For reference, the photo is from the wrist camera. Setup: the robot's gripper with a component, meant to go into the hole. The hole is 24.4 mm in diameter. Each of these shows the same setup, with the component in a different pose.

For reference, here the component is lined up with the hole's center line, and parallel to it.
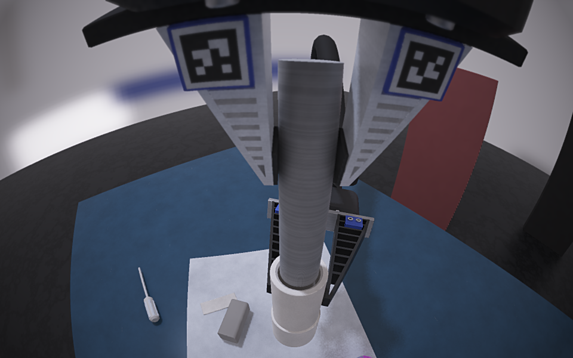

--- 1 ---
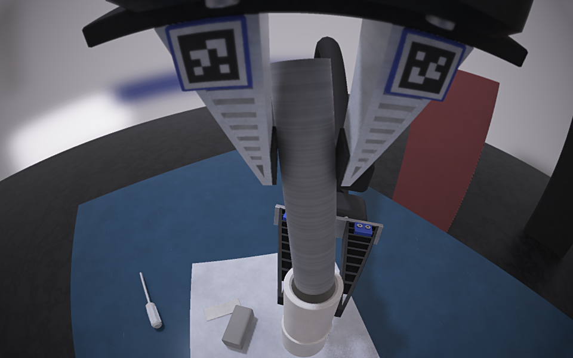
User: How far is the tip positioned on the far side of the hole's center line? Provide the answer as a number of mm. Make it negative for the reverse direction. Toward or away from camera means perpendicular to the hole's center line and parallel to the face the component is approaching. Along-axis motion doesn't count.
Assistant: 1.9
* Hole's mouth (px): (313, 283)
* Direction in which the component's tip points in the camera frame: [0.10, 0.90, 0.43]

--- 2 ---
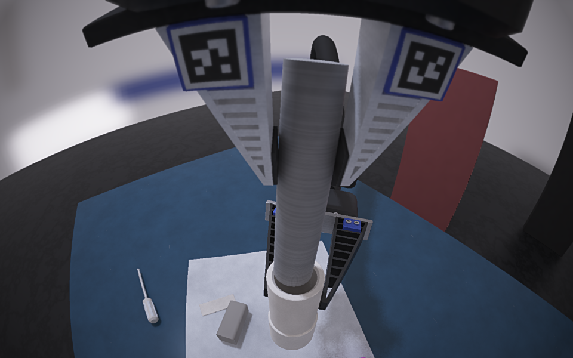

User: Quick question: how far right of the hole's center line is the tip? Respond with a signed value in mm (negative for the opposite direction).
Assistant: -1.7

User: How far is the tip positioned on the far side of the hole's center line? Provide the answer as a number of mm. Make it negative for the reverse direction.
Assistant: 2.2
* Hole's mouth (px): (295, 275)
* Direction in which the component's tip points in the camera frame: [-0.06, 0.85, 0.52]

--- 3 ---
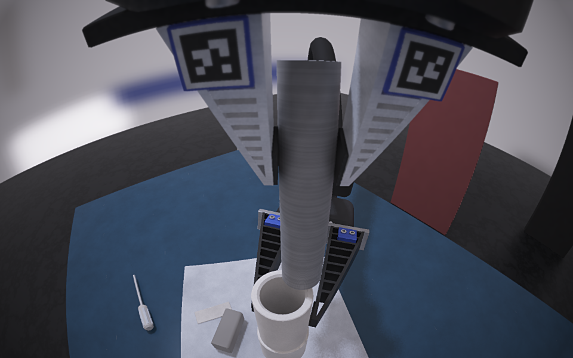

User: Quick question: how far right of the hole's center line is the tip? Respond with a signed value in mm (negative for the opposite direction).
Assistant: 9.9

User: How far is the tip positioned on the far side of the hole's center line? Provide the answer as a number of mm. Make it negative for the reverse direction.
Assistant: 12.3
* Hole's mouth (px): (282, 293)
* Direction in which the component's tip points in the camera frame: [0.01, 0.87, 0.48]

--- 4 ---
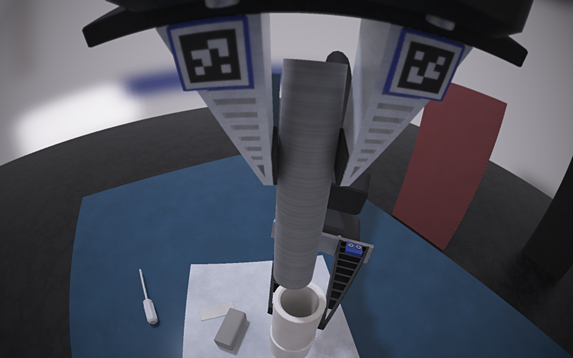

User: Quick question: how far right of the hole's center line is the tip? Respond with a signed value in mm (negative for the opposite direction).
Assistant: -6.6

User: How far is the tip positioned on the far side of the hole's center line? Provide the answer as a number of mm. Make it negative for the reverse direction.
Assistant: 2.6
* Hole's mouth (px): (300, 299)
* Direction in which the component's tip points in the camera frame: [-0.06, 0.87, 0.49]

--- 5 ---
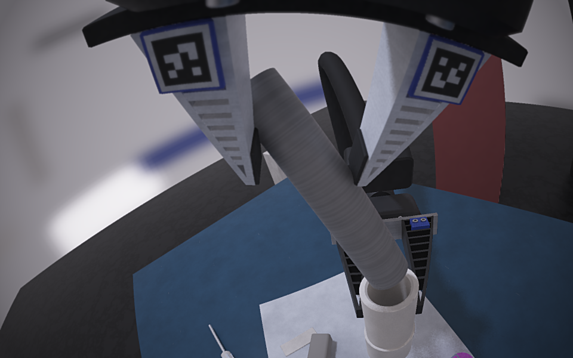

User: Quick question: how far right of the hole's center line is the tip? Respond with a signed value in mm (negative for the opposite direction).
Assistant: 0.0

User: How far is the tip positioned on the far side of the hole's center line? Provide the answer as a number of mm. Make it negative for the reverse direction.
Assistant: 0.3
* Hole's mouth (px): (389, 286)
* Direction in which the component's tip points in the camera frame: [0.60, 0.78, 0.19]

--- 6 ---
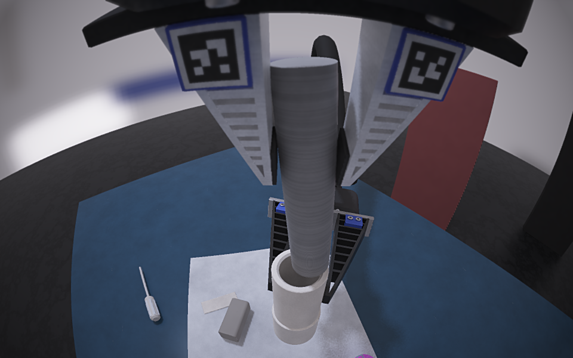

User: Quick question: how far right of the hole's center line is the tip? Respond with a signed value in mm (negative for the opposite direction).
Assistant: 5.4

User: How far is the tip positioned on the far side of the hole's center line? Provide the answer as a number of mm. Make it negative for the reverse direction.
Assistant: 4.8
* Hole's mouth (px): (300, 268)
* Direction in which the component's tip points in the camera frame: [0.08, 0.80, 0.60]

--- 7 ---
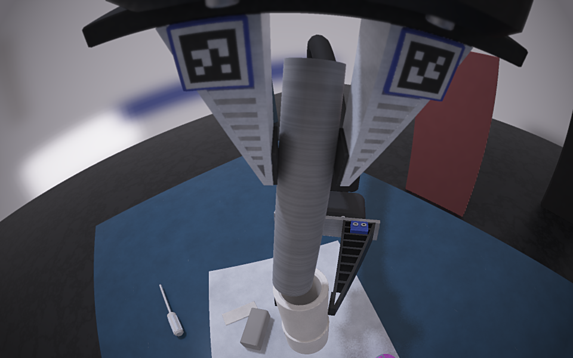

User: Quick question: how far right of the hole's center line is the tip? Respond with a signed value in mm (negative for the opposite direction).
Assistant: -4.0

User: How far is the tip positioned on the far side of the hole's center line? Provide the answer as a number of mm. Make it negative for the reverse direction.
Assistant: -3.1
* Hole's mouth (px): (300, 286)
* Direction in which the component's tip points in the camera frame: [-0.06, 0.91, 0.42]
